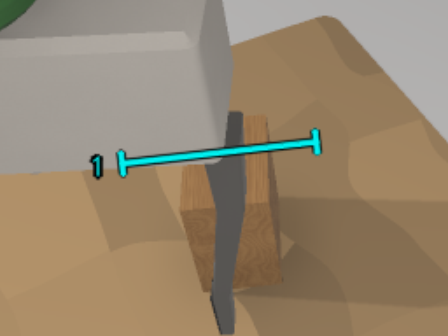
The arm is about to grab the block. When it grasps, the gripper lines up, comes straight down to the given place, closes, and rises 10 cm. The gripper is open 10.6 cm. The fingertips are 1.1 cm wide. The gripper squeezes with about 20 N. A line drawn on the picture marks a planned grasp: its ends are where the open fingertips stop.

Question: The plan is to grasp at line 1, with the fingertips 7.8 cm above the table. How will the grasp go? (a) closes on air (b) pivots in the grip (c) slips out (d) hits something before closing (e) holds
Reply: a
